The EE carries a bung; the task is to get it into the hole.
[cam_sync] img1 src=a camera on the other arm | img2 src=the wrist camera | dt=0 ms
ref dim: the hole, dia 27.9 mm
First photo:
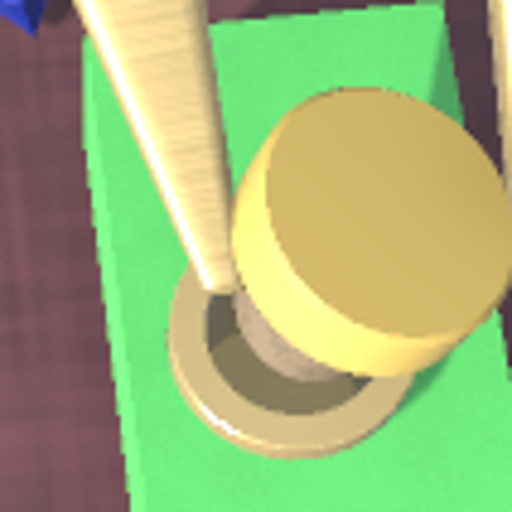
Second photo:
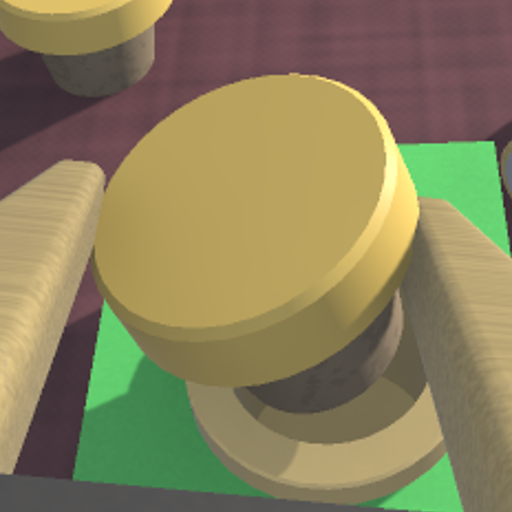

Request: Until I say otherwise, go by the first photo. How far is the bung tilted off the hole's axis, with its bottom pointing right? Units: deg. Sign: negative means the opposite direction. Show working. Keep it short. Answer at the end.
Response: Bottom at (306, 311)
20 mm back along its center line: (363, 245)
If it were straight, that would be at (326, 246)
The difference has a component of 34.8 px right
At about 7.32 px/mm, that's 34.8 / 7.32 = 4.8 mm
Its top leans asin(4.8 / 20) = 14° that way, so its bottom points left
Final answer: -14
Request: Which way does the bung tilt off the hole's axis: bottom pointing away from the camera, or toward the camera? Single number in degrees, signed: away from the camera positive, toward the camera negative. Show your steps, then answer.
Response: Bottom at (306, 311)
20 mm back along its center line: (363, 245)
If it were straight, that would be at (326, 246)
The difference has a component of 13.4 px away from the camera
At about 6.7 px/mm, that's 13.4 / 6.7 = 2.0 mm
Its top leans asin(2.0 / 20) = 6° that way, so its bottom points toward the camera
Final answer: -6
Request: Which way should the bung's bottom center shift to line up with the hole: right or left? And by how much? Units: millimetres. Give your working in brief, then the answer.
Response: Bottom at (306, 311), hole at (296, 328)
Gap along the axis ≈ 4.0 mm
Pushed straight in, it lands at (302, 323)
Its miss has a component of 4.5 px right
Scale that way ≈ 6.59 px/mm
Offset = 4.5 / 6.59 = 0.7 mm
Final answer: Left, 0.7 mm
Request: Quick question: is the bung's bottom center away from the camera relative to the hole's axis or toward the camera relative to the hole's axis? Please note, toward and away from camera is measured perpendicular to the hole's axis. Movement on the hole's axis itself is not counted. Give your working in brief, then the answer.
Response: The first photo: bottom at (306, 311), hole at (296, 328)
The second photo: bottom at (318, 331), hole at (329, 343)
Let g be the gap along the axis, d the offset away from the first photo's camera, and s the offset to the right in the first photo
s ≈ 0.7 mm
In the first photo it looks 2.8 mm out along the axis: 0.44 g + 0.9 d = 2.8
In the second photo it looks 1.7 mm out along the axis: 0.55 g - 0.73 d + 0.41 s = 1.7
Solving: g = 4.1 mm, d = 1.1 mm
Final answer: Away
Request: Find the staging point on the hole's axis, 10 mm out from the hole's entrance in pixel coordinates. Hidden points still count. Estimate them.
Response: (305, 298)
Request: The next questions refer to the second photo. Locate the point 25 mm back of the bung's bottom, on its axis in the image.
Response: (249, 211)
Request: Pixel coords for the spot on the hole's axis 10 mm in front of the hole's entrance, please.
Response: (324, 298)
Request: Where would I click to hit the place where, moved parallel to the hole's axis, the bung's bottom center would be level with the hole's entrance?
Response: (320, 349)
